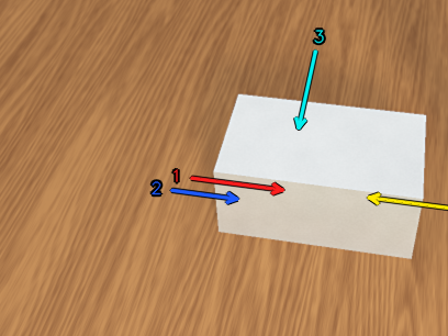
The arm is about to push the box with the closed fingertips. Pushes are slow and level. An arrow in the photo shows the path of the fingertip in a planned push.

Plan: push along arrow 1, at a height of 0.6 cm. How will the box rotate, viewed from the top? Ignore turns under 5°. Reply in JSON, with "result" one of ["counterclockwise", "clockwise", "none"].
{"result": "none"}
